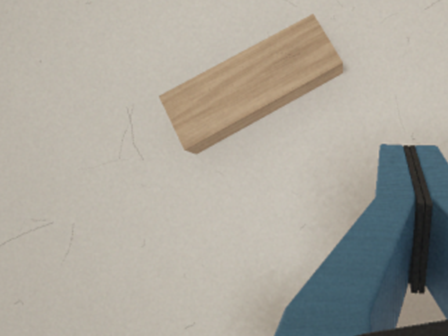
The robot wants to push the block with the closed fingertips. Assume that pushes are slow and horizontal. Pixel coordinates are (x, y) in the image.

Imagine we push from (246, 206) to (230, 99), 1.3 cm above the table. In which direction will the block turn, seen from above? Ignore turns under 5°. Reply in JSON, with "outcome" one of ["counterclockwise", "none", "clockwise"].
{"outcome": "clockwise"}
